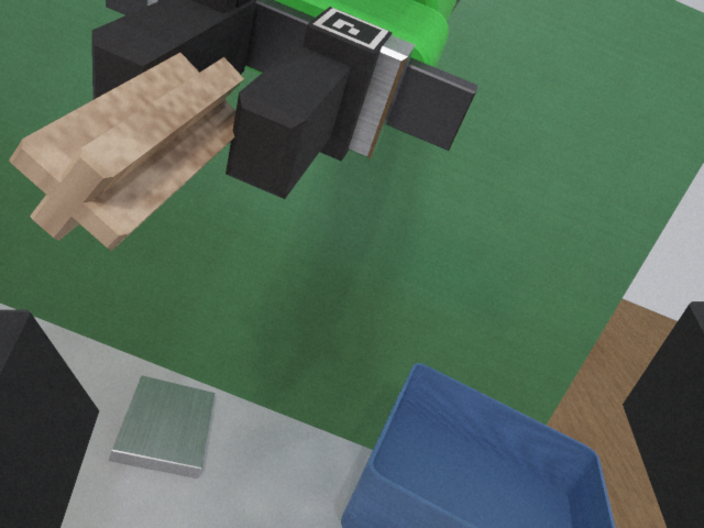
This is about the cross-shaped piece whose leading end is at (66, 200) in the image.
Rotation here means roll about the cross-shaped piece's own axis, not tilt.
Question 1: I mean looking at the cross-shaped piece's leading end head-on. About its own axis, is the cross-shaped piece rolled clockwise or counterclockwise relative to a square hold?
Clockwise
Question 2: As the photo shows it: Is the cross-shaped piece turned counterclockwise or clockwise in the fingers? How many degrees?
29° clockwise
